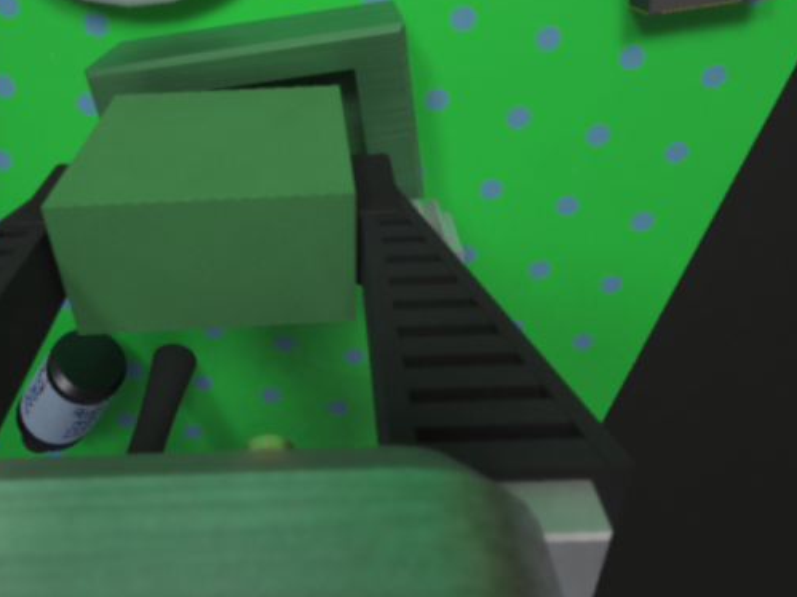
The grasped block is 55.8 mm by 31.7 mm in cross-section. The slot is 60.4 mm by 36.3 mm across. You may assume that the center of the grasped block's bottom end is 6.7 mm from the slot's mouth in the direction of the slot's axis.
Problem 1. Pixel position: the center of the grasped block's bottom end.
[233, 144]
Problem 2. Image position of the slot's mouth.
[255, 145]
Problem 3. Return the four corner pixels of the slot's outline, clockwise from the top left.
[131, 101], [354, 68], [372, 188], [165, 215]
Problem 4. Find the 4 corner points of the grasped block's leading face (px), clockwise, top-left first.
[115, 95], [339, 85], [341, 189], [136, 198]
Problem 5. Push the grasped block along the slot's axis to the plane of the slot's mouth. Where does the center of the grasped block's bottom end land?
[237, 133]
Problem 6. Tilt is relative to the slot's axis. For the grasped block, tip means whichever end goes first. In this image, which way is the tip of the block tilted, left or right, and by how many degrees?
Left, 4 degrees
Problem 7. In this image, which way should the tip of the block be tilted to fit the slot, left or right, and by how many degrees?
Right, 4 degrees
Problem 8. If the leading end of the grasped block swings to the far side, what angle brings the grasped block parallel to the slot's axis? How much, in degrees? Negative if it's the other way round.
+4
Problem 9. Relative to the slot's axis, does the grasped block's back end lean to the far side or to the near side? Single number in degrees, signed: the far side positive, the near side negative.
+4
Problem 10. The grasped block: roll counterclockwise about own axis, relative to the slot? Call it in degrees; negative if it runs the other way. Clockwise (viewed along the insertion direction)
-7
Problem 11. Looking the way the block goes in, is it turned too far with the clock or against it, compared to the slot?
With it
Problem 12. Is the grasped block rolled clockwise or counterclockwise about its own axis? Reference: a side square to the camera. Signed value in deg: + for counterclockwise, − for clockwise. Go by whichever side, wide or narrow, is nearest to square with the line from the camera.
+15
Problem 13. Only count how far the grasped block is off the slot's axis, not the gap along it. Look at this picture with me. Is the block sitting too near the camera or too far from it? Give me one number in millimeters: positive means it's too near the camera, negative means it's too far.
+2.2 mm
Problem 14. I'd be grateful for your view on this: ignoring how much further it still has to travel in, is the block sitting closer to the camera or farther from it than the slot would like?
closer
